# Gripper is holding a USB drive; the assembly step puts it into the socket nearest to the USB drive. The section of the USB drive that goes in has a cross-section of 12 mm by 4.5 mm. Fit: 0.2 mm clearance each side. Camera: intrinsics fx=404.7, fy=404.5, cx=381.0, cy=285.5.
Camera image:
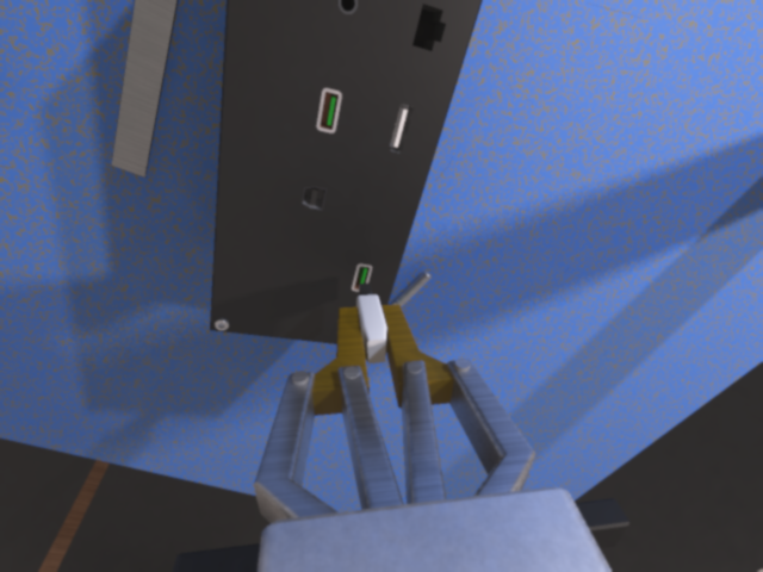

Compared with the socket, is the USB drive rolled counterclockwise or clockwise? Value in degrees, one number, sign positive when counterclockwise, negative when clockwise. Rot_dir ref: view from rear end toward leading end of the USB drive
13

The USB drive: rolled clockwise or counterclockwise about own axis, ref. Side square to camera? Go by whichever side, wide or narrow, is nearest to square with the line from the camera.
clockwise

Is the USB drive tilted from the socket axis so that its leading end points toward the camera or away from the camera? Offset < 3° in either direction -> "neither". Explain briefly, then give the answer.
If it were straight, the USB drive would be seen about 34° from end-on
It's seen about 30° from end-on
Its rear end leans 34 - 30 = 4° toward the camera, so its leading end points away from the camera
Final answer: away

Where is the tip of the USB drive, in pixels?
(364, 295)

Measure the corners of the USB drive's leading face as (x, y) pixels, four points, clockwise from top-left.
(358, 283), (369, 282), (369, 306), (359, 307)

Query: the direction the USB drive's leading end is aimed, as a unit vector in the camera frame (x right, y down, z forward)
[-0.15, -0.47, 0.87]

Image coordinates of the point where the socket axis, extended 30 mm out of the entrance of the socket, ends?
(368, 317)

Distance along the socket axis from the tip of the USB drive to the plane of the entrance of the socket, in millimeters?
13.1 mm

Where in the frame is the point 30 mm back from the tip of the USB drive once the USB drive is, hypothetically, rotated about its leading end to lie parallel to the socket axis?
(372, 339)

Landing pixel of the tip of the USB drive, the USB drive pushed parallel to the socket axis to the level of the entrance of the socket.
(361, 279)
